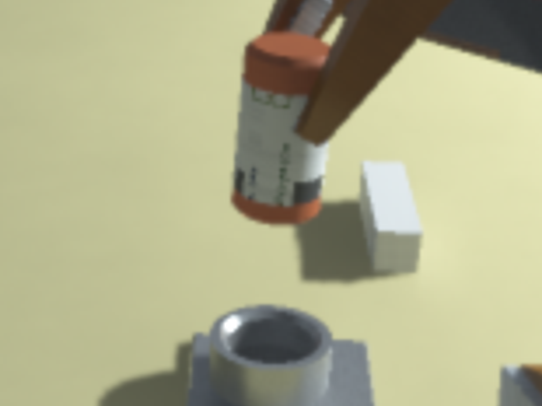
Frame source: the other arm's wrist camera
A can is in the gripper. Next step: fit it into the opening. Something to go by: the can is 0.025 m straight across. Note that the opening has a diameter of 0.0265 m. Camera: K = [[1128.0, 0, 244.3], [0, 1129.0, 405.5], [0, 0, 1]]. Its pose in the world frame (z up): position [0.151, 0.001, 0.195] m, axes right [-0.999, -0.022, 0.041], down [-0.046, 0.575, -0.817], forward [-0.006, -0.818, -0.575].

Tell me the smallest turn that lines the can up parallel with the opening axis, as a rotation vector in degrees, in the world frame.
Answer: [-1, 3, 0]
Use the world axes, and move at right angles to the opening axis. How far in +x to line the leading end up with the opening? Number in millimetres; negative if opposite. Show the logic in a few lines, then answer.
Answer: Move right ≈ 1.3 mm, along [-1.00, 0.03, 0.00]
Move away from the camera ≈ -4.8 mm, along [-0.03, -1.00, 0.00]
x: 1.3 × -1.0 + -4.8 × -0.03 = -1.2 mm
Answer: -1.2
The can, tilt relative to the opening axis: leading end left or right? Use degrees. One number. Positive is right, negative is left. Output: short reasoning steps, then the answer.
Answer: Leading end at (274, 209)
30 mm back along its center line: (286, 106)
If it were straight, that would be at (280, 106)
The difference has a component of 5.2 px right
At about 3.74 px/mm, that's 5.2 / 3.74 = 1.4 mm
Its back end leans asin(1.4 / 30) = 3° that way, so its leading end points left
Answer: -3
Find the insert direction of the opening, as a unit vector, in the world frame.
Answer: [0.00, 0.00, -1.00]
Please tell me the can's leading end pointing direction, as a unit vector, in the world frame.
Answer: [0.05, 0.02, -1.00]
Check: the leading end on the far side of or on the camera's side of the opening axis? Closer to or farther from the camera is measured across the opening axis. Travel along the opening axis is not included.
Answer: Far side
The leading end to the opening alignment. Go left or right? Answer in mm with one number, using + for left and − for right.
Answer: -1.3
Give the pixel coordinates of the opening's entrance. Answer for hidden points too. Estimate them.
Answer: (271, 336)
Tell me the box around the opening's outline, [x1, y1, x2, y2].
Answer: [227, 313, 315, 360]
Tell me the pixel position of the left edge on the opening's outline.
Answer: (226, 333)
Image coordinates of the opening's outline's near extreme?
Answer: (269, 359)
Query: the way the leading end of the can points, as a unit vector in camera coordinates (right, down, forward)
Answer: [-0.09, 0.82, 0.56]
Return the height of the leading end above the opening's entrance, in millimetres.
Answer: 38.7
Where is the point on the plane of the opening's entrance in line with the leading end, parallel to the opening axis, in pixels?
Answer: (267, 327)
